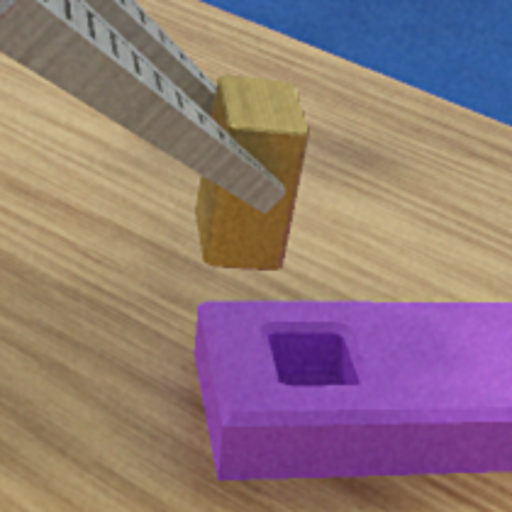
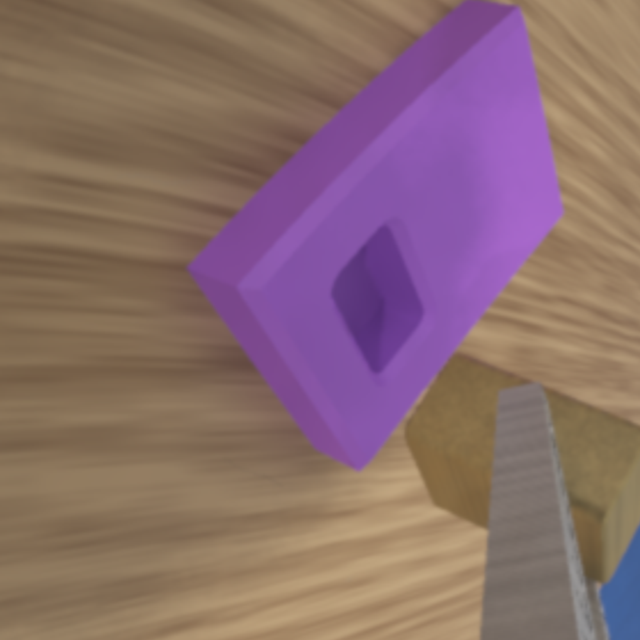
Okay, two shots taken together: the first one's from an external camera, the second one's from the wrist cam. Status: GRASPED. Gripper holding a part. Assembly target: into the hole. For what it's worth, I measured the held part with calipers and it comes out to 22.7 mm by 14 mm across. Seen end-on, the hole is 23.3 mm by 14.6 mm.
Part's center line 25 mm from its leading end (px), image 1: (261, 115)
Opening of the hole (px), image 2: (388, 305)
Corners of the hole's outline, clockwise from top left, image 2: (394, 221), (434, 318), (383, 383), (334, 289)
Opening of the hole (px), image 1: (313, 352)
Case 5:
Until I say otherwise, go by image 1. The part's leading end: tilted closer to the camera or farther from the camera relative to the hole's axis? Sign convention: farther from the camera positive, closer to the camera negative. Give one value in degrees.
4
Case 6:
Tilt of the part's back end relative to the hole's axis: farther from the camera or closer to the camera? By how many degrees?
Closer, 4 degrees
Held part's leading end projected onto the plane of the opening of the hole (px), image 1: (227, 350)
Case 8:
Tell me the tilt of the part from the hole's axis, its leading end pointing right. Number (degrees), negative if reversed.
-5
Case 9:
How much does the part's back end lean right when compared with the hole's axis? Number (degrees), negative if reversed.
5
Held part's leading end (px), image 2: (444, 432)
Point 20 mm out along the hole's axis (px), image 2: (494, 346)
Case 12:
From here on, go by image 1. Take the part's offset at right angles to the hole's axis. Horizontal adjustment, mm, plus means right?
16 mm
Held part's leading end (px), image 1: (237, 239)
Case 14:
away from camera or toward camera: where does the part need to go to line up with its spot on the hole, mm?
away from camera, 2 mm
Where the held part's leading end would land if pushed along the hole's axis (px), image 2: (324, 377)
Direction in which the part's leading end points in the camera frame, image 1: [-0.26, 0.90, 0.36]
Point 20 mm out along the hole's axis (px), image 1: (324, 255)
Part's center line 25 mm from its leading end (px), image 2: (612, 506)
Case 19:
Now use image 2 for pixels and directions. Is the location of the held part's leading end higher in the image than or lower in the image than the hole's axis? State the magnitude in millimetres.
Lower, 14 mm
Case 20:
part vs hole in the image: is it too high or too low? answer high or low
low
